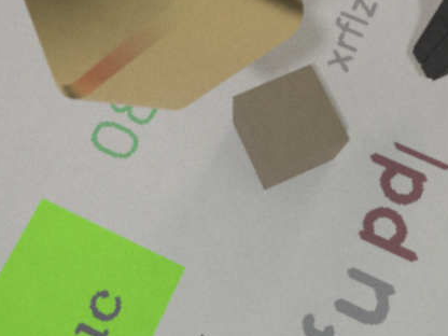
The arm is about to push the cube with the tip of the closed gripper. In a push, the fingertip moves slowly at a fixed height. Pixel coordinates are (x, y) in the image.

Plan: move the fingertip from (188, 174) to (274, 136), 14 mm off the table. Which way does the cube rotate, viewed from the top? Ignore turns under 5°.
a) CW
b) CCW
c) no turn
c
